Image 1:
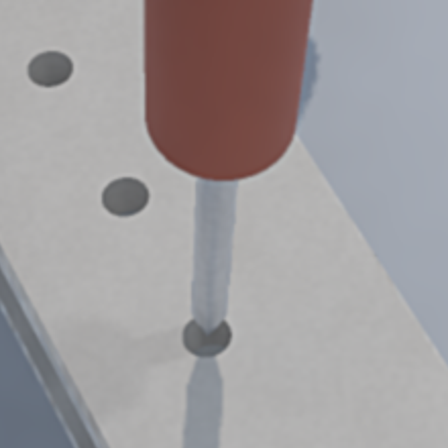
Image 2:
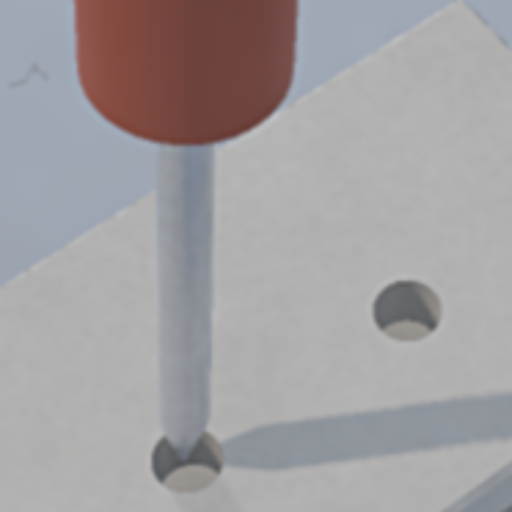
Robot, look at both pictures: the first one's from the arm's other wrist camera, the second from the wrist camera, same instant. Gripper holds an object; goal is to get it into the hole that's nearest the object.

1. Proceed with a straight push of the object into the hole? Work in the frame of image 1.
No. Swing the object's top 5 degrees left and 6 degrees away from the camera, pivoting on its leading end. Then push it straight in.
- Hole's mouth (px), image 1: [206, 335]
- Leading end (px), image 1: [207, 332]
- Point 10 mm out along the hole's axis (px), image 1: [194, 261]
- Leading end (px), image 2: [183, 457]
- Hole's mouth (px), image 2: [187, 459]
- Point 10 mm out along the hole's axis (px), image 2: [172, 366]
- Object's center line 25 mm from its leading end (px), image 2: [185, 133]
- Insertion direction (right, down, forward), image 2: [-0.03, 0.53, 0.85]
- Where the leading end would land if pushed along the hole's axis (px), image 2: [183, 459]
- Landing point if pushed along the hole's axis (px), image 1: [207, 333]
